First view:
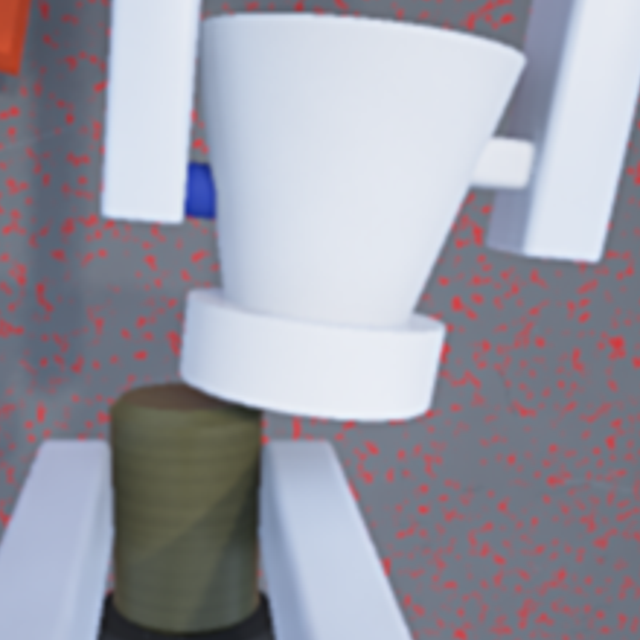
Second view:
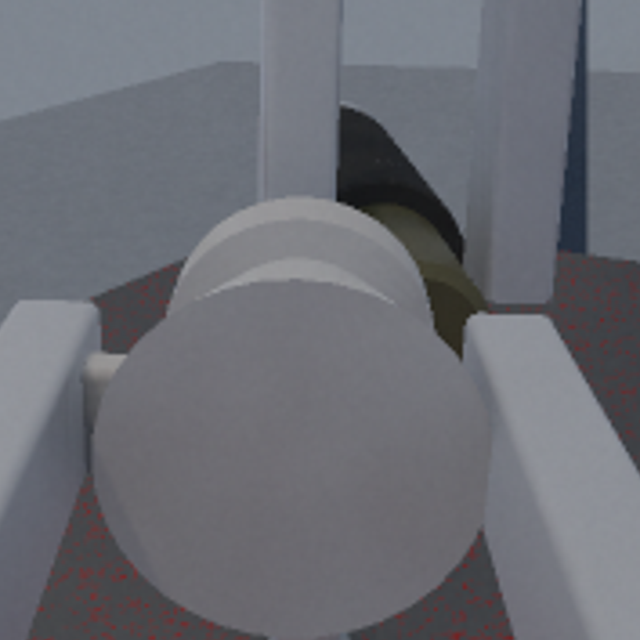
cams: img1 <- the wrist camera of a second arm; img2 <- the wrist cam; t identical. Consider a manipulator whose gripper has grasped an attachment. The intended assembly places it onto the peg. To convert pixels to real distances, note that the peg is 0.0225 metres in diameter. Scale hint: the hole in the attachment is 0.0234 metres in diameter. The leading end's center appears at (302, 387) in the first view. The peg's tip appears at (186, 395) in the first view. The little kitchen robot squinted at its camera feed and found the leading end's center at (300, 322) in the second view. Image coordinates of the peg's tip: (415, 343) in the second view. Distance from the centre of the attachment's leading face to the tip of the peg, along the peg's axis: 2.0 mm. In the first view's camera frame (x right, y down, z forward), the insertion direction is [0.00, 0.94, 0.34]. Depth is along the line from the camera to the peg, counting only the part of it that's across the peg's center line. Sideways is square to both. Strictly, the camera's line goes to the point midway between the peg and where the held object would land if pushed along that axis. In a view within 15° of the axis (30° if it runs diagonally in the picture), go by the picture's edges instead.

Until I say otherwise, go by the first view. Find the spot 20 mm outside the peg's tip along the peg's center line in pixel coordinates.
(186, 251)

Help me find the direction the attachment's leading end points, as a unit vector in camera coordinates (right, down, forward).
[-0.11, 0.93, 0.34]

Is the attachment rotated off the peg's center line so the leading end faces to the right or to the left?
left

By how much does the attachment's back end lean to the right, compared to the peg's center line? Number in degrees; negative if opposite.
6

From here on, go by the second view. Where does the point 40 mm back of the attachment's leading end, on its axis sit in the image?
(292, 458)

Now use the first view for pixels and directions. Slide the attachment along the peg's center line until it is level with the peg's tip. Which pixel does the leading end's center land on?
(302, 401)

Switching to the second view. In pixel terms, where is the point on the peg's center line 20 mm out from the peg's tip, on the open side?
(444, 403)

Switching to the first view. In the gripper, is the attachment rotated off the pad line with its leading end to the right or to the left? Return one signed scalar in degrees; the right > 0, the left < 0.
-1

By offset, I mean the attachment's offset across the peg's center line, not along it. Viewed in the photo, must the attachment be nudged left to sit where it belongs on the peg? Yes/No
Yes

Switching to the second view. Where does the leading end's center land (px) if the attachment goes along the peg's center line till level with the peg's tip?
(298, 317)

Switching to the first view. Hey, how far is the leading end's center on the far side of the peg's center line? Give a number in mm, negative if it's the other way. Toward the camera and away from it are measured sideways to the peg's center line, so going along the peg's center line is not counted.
-2.8

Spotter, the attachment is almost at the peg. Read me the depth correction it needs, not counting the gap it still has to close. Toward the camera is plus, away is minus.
-2.8 mm

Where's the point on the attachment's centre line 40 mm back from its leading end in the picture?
(352, 71)

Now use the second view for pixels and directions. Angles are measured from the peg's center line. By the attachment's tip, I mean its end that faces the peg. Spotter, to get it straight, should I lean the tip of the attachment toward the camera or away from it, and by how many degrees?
Toward the camera, 3°

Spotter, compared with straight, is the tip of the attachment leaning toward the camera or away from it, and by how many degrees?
Away from the camera, 3°

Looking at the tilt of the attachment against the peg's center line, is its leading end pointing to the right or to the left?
right
